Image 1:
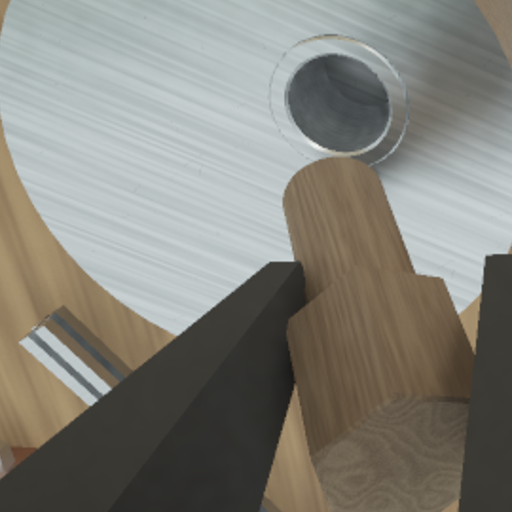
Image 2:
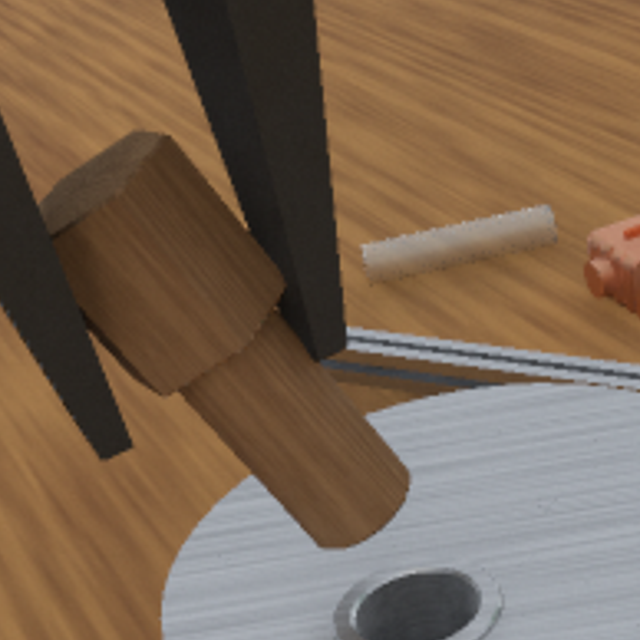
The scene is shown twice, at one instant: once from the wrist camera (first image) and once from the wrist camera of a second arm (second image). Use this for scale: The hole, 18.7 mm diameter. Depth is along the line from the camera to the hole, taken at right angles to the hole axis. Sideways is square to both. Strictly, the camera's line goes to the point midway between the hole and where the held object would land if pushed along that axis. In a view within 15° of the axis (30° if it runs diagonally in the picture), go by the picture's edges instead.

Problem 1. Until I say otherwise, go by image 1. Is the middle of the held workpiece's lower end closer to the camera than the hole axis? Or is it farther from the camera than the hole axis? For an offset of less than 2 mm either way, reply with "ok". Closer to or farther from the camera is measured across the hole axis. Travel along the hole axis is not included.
Farther

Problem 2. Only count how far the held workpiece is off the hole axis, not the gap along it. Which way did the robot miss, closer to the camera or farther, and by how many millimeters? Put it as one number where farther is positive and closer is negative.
+11 mm

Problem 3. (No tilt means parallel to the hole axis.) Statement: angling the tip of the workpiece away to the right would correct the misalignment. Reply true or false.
true
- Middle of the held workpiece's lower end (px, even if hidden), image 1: x=333, y=196
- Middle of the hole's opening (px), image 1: x=338, y=106
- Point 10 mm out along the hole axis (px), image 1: x=324, y=126
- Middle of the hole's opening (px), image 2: x=416, y=606
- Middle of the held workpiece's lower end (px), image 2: x=365, y=510
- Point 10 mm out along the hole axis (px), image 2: x=403, y=552
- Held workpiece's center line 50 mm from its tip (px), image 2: x=146, y=257
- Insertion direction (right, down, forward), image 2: [0.12, 0.82, 0.57]
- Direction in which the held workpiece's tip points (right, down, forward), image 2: [0.51, 0.67, 0.54]
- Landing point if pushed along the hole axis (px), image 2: x=379, y=566
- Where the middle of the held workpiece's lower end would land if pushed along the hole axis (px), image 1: x=347, y=171
